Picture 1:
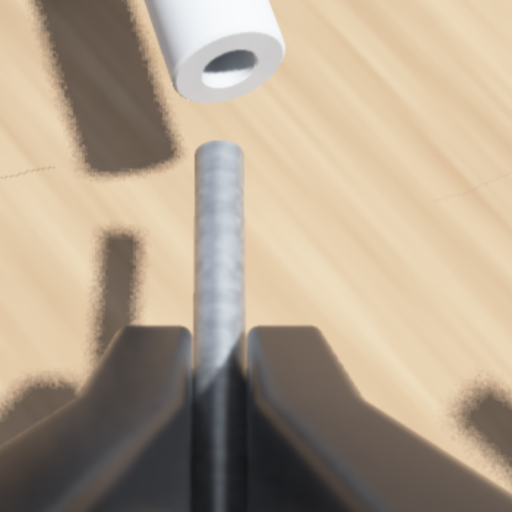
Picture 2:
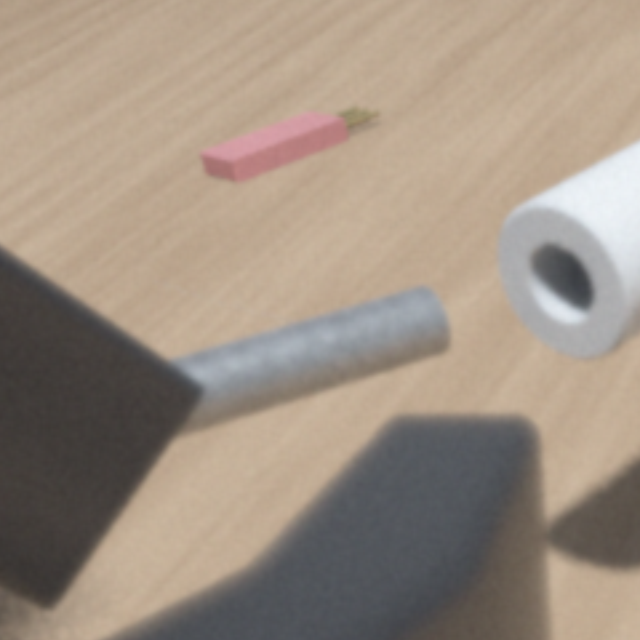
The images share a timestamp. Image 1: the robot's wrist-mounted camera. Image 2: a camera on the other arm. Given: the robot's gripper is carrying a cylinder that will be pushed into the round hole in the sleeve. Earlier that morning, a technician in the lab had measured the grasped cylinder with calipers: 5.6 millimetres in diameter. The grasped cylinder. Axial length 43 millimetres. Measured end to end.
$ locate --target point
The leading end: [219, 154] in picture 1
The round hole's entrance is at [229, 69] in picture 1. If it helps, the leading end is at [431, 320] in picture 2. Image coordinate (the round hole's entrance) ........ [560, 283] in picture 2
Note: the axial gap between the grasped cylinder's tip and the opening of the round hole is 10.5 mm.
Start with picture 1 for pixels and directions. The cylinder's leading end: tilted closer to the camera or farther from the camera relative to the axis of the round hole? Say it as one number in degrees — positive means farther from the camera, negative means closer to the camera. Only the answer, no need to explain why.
7
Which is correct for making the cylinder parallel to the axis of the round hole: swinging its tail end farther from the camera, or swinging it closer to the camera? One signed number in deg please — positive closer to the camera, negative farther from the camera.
-7
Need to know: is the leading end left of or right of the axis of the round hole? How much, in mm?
4.3 mm left
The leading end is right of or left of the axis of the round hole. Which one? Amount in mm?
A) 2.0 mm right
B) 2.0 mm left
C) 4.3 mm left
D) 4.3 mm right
C
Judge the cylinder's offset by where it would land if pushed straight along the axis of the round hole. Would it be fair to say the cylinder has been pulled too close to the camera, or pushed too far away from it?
pulled
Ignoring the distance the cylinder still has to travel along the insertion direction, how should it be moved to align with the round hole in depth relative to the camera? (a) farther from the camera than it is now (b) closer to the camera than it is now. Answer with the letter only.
a
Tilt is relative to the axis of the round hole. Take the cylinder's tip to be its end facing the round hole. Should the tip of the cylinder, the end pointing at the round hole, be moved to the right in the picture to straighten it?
No
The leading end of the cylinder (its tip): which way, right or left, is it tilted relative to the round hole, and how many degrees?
Right, 16°
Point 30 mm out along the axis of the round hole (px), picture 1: [311, 300]
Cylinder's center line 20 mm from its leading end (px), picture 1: [219, 316]
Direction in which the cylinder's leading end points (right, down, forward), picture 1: [0.00, -0.94, 0.33]
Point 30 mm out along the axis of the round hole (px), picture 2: [295, 440]
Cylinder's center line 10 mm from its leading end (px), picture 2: [317, 355]
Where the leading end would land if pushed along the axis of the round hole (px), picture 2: [517, 271]
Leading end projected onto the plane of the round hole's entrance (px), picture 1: [192, 76]
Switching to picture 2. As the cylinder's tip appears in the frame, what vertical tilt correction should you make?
Tip tilted up
